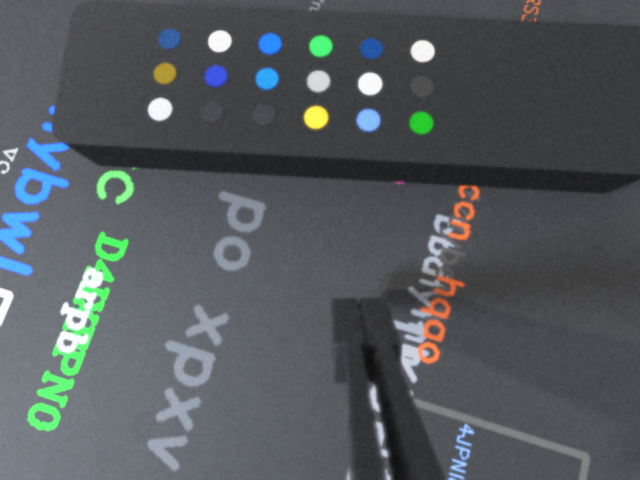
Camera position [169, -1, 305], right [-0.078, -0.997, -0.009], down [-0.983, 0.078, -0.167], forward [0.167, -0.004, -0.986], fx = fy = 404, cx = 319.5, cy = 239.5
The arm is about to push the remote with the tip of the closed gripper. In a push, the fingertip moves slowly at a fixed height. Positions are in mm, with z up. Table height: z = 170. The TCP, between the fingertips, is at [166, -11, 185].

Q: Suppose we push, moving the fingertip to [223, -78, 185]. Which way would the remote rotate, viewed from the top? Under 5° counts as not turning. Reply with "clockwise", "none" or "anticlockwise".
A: anticlockwise
